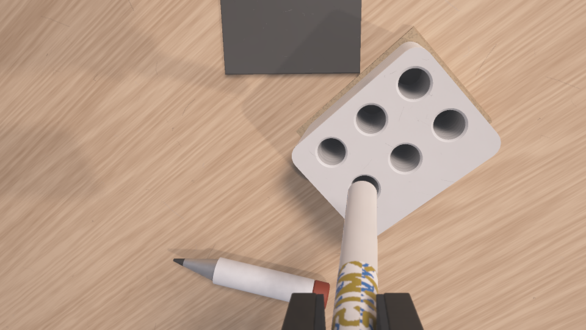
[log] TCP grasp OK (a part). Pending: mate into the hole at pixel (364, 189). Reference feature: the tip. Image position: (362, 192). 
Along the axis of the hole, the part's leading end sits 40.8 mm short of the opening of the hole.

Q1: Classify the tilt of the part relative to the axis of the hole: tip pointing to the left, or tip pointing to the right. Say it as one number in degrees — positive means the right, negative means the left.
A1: -1
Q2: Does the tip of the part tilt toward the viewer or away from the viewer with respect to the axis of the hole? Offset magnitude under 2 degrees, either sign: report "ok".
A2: Toward
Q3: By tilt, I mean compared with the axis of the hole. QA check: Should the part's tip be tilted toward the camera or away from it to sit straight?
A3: The tip should be tilted 6° away from the camera.
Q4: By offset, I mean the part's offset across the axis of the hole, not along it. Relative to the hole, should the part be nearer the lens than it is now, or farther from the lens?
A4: Farther
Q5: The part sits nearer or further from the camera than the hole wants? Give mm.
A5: Nearer, 15.5 mm.
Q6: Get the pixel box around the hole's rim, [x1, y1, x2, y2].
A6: [350, 176, 378, 202]
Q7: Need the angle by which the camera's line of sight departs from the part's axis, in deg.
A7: 29 degrees
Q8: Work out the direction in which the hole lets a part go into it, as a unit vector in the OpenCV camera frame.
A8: [0.19, -0.32, 0.93]
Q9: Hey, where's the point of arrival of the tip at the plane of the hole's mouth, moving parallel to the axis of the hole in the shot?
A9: (365, 159)
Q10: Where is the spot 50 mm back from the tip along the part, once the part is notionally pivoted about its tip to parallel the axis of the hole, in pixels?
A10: (354, 262)
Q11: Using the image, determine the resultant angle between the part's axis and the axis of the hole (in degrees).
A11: 6 degrees
